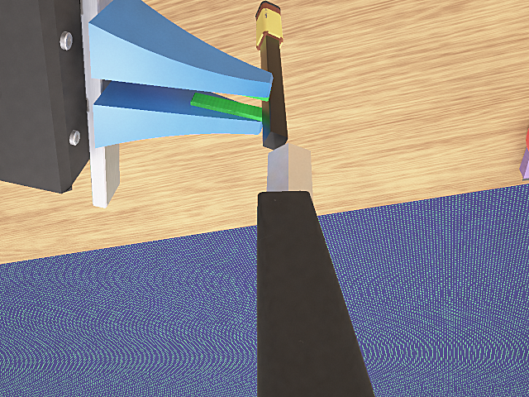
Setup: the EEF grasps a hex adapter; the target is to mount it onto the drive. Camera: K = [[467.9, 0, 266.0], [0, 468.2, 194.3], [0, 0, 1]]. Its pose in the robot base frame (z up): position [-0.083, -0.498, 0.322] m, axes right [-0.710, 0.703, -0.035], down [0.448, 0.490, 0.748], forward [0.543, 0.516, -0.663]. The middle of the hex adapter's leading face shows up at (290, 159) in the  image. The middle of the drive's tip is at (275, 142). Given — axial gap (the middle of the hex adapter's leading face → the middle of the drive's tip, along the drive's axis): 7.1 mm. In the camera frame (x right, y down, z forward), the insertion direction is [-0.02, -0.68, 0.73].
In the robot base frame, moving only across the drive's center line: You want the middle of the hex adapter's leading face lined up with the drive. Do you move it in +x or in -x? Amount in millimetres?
+x, 1.9 mm

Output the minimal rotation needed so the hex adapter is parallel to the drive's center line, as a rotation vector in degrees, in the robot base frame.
[2, -6, 0]

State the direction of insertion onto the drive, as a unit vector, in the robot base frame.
[0.11, 0.03, -0.99]

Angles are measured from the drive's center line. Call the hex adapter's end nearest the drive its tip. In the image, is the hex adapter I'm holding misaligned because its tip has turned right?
Yes

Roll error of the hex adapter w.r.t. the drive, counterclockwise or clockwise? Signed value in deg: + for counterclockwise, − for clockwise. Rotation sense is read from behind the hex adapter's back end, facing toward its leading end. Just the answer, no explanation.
0

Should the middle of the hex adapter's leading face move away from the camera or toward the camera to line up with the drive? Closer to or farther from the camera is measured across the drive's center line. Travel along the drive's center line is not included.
toward

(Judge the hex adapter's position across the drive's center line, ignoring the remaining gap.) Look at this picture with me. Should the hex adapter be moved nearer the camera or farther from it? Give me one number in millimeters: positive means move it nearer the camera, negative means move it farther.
+2.0 mm

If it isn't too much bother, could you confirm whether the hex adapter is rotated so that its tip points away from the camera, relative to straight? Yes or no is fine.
No

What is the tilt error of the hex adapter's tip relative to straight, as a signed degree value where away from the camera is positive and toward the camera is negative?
-5°

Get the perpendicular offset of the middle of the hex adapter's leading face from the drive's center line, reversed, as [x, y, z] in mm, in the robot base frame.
[1.9, -4.2, 0.1]

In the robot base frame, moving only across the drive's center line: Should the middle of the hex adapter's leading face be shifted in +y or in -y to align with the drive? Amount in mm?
-y, 4.2 mm

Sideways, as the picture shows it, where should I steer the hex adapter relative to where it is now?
Further left

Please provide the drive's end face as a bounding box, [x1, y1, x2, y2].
[262, 131, 288, 152]

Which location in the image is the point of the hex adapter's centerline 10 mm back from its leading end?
(290, 183)

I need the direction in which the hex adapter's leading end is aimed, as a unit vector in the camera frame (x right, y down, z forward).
[0.03, -0.75, 0.66]

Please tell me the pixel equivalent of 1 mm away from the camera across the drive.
2.5

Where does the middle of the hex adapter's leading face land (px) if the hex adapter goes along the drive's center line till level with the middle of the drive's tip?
(288, 146)

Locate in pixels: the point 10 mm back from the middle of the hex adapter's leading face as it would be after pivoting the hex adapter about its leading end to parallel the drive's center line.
(292, 181)

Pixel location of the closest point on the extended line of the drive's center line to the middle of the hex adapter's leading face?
(276, 156)
